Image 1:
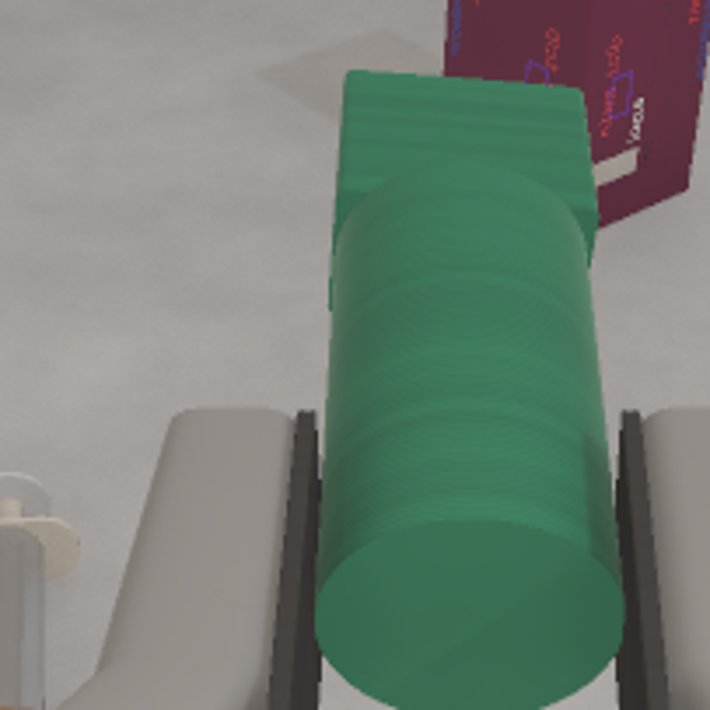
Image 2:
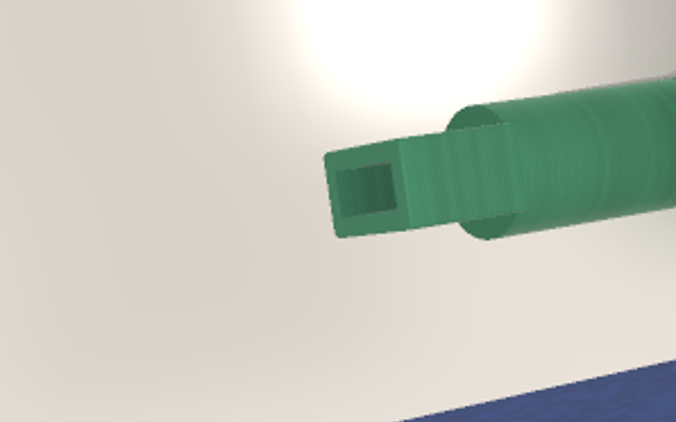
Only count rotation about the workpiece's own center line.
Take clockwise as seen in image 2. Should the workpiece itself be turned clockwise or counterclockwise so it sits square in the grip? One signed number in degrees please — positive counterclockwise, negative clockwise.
-6
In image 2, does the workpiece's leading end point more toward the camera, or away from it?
Toward
